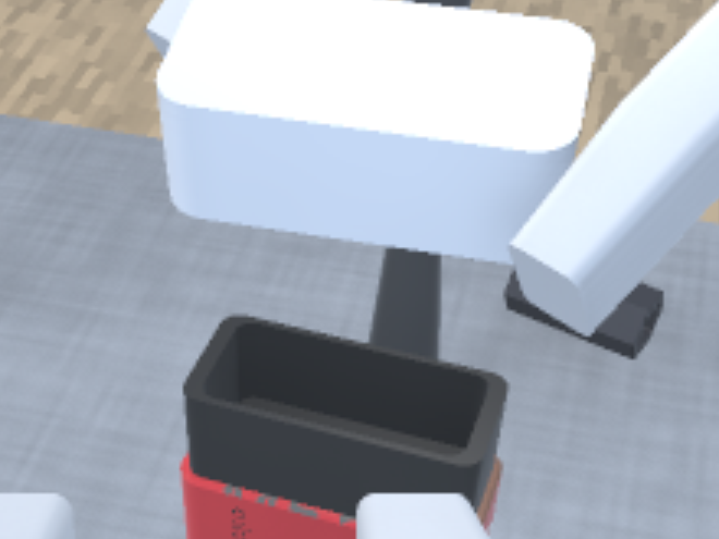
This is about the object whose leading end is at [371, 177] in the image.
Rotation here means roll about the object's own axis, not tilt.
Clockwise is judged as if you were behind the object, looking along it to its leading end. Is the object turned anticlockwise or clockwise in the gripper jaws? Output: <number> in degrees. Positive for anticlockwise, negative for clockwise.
30
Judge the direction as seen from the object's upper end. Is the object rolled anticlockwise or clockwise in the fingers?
anticlockwise
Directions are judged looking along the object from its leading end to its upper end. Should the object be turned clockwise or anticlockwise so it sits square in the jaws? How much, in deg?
30 deg anticlockwise
